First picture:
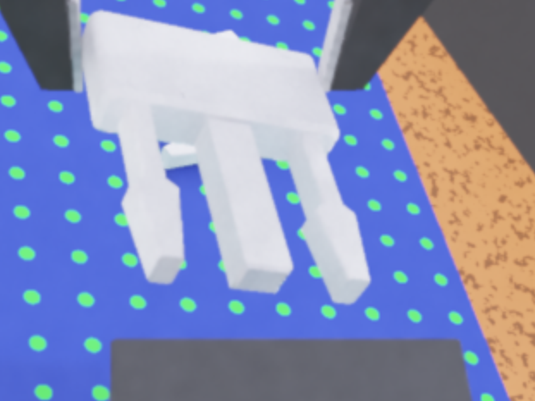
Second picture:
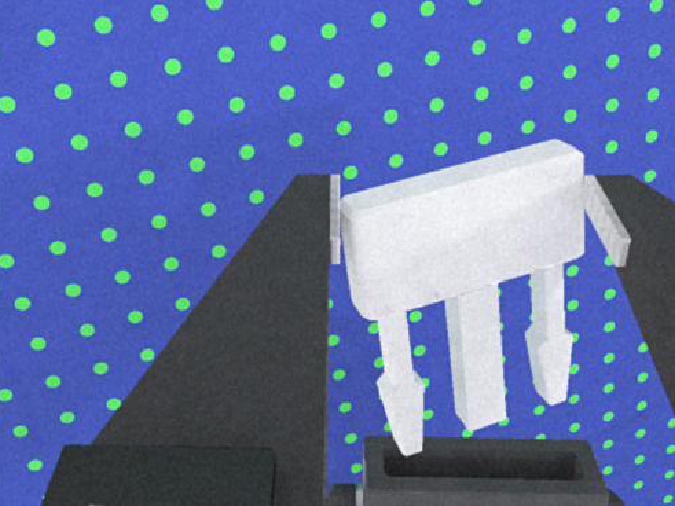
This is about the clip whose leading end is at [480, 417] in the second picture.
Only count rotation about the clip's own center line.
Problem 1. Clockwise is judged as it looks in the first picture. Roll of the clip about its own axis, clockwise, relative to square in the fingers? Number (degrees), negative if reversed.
19
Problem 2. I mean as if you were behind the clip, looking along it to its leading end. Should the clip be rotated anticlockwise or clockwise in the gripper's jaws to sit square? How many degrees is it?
clockwise, 19 degrees
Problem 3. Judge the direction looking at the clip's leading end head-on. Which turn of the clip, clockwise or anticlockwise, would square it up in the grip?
anticlockwise
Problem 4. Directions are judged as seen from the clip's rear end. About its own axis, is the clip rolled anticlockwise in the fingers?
yes
